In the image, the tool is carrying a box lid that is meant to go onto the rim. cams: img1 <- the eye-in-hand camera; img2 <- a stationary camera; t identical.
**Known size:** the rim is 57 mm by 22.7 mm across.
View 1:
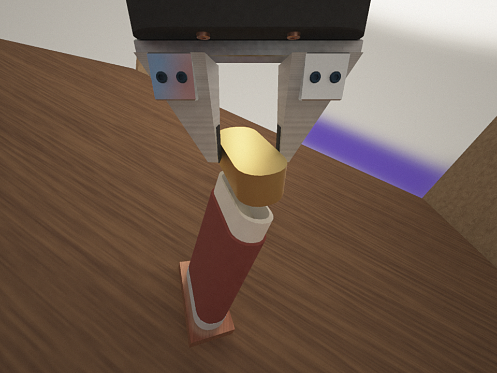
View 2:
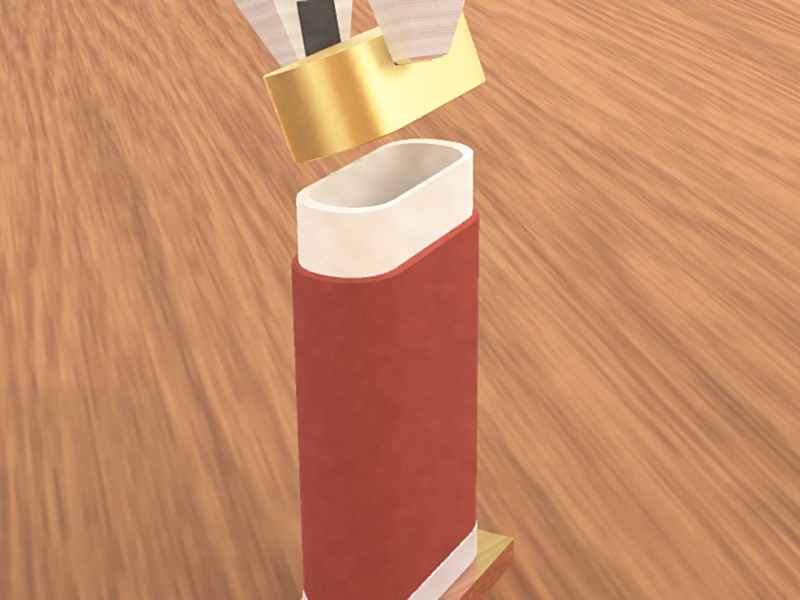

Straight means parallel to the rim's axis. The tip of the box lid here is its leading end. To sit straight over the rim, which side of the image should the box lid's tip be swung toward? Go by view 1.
Left
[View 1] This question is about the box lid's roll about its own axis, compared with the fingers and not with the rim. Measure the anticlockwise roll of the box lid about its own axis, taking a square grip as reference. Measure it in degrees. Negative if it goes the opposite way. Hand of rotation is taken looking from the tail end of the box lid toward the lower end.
21
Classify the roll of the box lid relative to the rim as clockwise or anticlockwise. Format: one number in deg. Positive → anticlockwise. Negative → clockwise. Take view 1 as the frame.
-1
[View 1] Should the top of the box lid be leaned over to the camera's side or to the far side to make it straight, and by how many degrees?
To the far side, 12 degrees.
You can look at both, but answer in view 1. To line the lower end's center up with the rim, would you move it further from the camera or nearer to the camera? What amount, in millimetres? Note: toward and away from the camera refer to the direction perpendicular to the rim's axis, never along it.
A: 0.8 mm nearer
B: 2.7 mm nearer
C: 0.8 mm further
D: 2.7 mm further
B
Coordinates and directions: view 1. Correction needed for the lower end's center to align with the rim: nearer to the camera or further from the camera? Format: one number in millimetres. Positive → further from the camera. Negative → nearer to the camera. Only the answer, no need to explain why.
-2.7
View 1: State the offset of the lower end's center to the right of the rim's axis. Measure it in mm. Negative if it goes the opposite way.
-2.0
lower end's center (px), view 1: (247, 174)
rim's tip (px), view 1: (243, 192)
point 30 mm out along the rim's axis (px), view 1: (260, 150)
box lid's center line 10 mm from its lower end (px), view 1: (247, 160)
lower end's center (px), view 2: (393, 119)
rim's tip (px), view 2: (388, 173)
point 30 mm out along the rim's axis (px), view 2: (386, 42)
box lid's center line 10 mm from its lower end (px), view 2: (379, 77)
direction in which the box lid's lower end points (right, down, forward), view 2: [0.33, 0.92, 0.21]
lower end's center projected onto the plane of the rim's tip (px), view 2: (394, 169)
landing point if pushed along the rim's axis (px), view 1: (241, 189)
